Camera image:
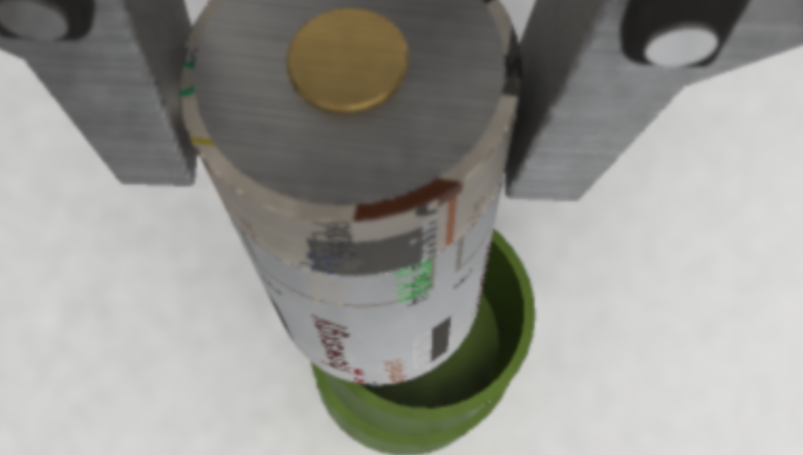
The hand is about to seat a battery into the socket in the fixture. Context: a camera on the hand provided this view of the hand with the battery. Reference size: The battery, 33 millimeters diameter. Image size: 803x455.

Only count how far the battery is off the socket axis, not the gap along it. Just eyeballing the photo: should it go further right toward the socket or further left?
It should go further right.
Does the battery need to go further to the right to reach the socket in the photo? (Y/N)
Y
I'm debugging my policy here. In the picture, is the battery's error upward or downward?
Upward
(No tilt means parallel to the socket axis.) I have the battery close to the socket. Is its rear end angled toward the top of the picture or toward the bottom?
Top
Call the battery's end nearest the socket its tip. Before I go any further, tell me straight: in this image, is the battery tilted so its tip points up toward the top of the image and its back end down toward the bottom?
No
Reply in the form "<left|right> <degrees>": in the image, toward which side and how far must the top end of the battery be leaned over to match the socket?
right 4.3
